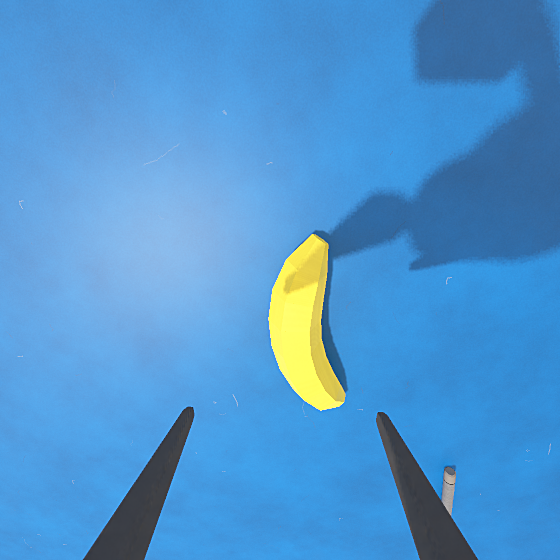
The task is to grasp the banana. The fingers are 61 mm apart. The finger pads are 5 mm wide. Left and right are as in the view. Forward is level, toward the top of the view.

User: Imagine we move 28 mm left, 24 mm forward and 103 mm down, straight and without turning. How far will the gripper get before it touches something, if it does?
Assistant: About 70 mm
